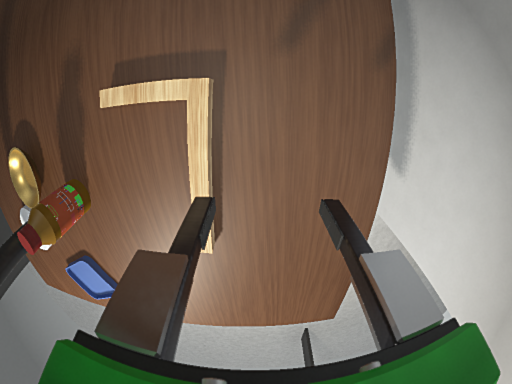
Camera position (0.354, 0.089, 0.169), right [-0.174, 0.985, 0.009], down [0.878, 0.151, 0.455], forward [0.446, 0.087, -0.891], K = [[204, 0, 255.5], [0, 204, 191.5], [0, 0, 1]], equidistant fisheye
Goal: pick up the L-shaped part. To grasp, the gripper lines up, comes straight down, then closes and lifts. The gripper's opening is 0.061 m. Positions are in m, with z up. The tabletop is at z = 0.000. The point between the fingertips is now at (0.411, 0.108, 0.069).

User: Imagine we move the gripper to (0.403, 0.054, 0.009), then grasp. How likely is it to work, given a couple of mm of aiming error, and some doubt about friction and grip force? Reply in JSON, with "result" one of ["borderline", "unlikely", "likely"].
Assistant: {"result": "likely"}

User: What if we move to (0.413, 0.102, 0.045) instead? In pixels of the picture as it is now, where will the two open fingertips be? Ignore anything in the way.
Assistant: (213, 187) and (302, 189)

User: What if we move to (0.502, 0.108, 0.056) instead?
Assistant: (212, 282) and (280, 284)
